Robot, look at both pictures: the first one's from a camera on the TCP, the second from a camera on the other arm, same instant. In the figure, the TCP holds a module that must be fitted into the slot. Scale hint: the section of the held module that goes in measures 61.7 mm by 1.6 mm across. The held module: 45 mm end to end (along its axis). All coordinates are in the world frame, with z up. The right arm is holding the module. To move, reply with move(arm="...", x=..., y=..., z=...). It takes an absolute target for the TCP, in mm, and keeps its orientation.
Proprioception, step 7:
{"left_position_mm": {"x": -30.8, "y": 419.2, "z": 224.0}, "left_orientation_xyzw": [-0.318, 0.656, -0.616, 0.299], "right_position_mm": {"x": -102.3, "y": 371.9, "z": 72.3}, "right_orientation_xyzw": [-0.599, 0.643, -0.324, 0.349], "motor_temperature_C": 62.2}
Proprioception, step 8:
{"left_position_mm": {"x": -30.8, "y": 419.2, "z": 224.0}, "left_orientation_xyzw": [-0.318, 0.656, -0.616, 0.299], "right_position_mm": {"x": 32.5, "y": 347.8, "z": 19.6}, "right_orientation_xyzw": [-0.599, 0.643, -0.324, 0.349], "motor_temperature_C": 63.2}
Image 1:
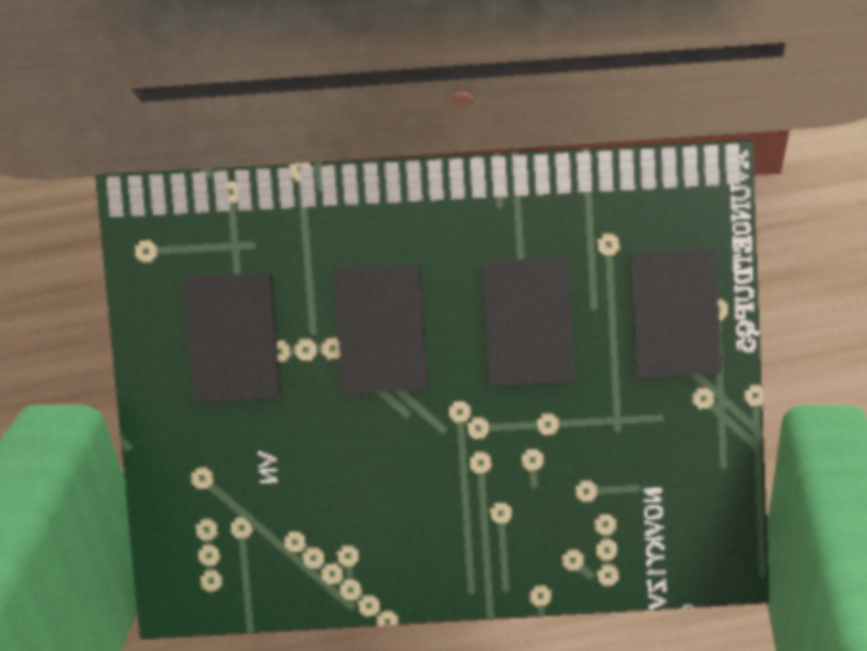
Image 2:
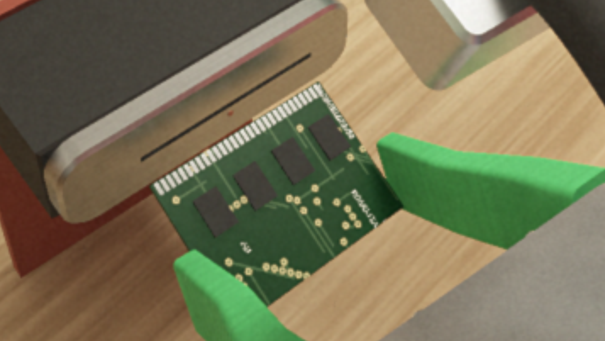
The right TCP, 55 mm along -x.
move(arm="right", x=-22.5, y=347.8, z=19.6)
